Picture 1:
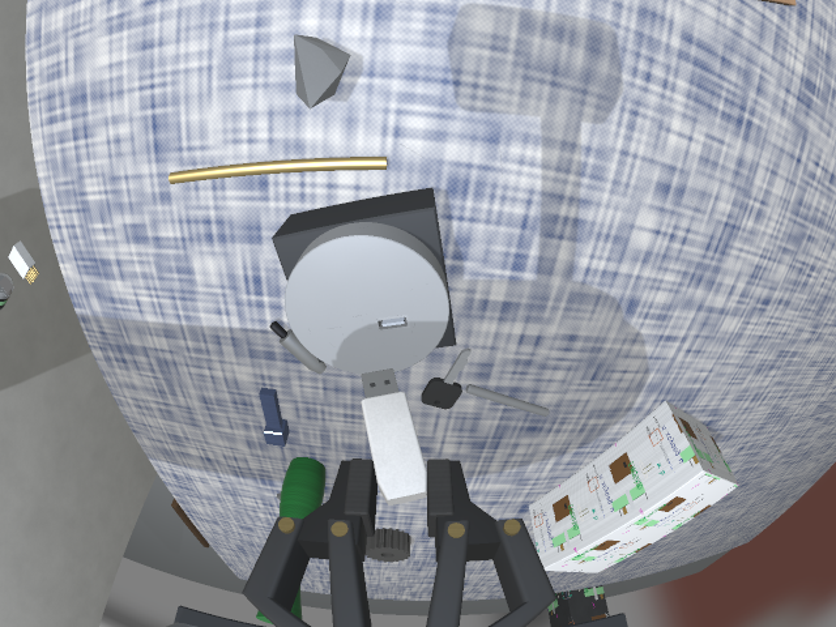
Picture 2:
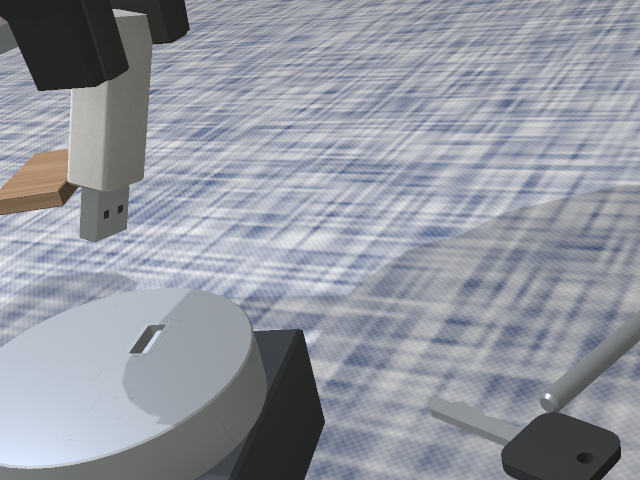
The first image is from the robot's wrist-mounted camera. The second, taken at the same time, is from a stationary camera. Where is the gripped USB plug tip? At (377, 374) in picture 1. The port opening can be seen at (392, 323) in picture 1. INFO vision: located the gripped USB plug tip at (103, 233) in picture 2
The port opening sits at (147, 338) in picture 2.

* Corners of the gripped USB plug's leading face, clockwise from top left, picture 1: (360, 373), (393, 367), (393, 374), (361, 380)
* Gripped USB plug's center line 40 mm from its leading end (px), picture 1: (401, 475)
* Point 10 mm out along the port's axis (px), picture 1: (391, 337)
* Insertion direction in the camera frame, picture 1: [0.00, -0.56, 0.83]
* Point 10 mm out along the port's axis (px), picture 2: (136, 303)
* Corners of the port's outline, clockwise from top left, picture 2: (148, 325), (166, 324), (146, 353), (128, 353)
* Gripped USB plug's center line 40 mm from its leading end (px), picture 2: (113, 52)
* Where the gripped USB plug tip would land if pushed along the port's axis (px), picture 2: (141, 349)
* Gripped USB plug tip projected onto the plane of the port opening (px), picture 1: (382, 325)
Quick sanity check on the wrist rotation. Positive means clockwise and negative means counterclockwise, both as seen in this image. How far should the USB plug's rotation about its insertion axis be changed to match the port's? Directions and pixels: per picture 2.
-9°
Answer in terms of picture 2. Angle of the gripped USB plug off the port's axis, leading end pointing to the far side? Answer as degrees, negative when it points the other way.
-1
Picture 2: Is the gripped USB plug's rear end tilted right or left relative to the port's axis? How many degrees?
Right, 20°
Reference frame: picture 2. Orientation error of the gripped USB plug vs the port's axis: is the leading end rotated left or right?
Left
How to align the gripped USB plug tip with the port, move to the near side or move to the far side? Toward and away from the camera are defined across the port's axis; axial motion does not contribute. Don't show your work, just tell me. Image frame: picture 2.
Far side
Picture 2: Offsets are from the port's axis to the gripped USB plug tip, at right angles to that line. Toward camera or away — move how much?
3.9 mm away from the camera.
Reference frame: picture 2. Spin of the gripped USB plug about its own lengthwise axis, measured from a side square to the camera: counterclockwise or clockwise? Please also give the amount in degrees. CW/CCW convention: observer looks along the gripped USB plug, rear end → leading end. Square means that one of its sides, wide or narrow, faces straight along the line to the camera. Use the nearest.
Clockwise, 34°
